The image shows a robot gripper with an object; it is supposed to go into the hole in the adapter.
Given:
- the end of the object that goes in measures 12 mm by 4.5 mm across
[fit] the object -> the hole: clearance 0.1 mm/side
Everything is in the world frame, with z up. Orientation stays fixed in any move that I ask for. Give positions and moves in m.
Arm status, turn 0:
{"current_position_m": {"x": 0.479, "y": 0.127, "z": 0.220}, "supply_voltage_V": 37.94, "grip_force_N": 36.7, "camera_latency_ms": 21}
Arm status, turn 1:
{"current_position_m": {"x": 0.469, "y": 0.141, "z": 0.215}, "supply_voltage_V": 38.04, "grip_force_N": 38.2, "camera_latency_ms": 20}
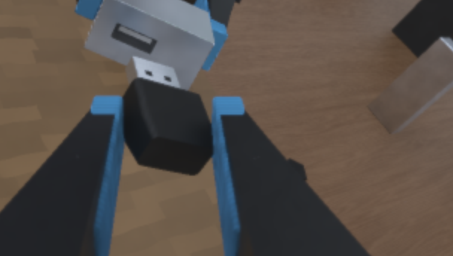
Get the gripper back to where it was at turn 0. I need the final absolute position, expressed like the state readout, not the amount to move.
{"x": 0.479, "y": 0.127, "z": 0.220}
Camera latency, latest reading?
20 ms
